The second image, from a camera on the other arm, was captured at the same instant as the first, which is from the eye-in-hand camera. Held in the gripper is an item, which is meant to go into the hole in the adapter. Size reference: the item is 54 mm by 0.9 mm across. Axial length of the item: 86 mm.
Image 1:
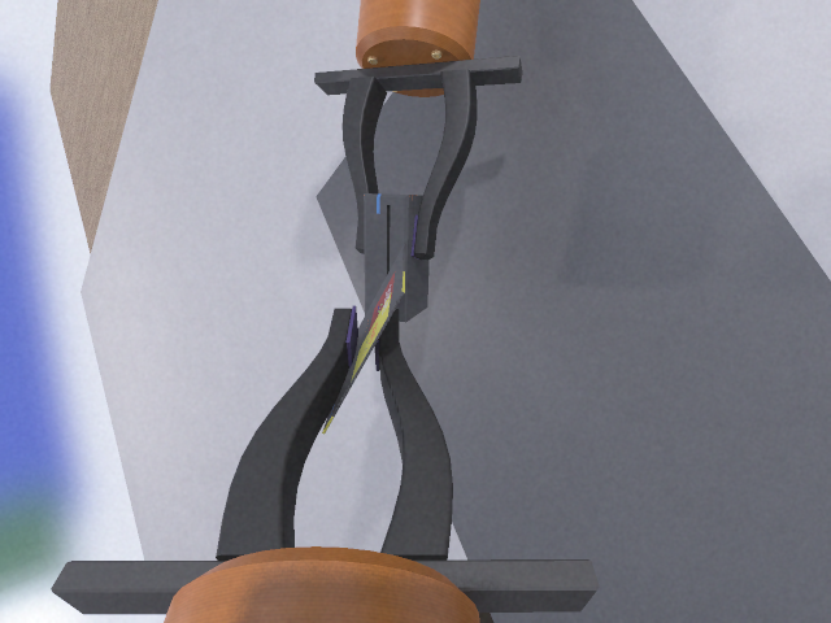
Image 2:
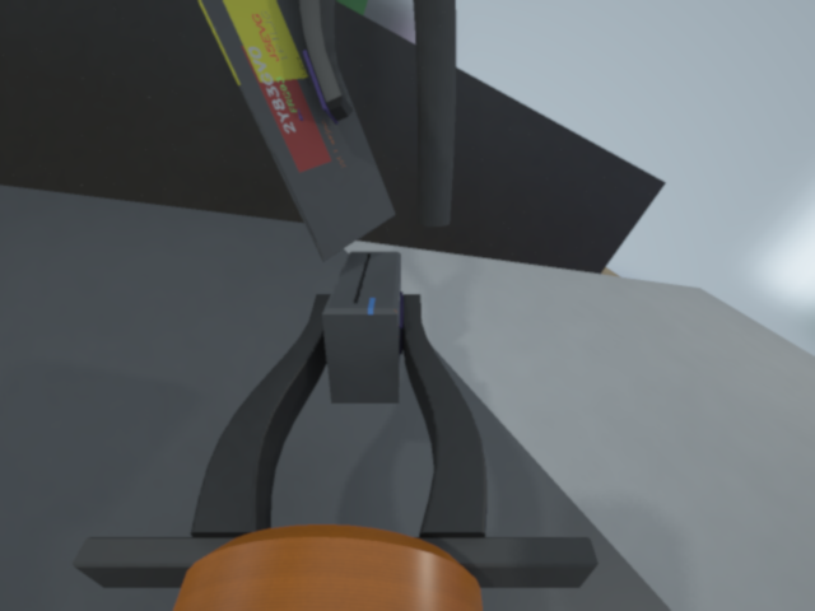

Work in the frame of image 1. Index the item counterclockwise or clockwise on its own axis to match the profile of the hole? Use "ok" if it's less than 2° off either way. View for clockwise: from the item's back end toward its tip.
Counterclockwise
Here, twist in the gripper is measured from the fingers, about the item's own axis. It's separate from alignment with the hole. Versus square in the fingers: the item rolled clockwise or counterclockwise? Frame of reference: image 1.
Clockwise
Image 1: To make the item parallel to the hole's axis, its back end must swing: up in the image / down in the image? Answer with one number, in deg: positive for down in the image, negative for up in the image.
-11
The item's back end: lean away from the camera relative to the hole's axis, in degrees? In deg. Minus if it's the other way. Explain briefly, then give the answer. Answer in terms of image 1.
Tip at (379, 291)
50 mm back along its center line: (370, 326)
If it were straight, that would be at (324, 315)
The difference has a component of 33.8 px toward the camera
At about 2.2 px/mm, that's 33.8 / 2.2 = 15.4 mm
Its back end leans asin(15.4 / 50) = 18° that way, so its tip points away from the camera
Answer: -18
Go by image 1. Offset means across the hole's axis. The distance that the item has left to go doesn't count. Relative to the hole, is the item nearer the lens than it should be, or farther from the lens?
Farther
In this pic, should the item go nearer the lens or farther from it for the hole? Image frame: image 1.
Nearer
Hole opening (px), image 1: (388, 260)
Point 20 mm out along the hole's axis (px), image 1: (370, 265)
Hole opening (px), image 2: (363, 274)
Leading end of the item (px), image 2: (363, 235)
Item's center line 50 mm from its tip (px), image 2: (309, 108)
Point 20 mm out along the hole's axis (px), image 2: (360, 223)
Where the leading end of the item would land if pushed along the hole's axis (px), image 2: (364, 263)
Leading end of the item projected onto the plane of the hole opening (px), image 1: (389, 286)
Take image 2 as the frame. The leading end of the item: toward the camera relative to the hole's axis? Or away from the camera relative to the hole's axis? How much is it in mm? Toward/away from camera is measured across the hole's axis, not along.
Away, 13.7 mm
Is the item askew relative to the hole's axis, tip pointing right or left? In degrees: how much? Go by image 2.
Right, 21°
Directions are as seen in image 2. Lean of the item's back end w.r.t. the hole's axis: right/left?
Left
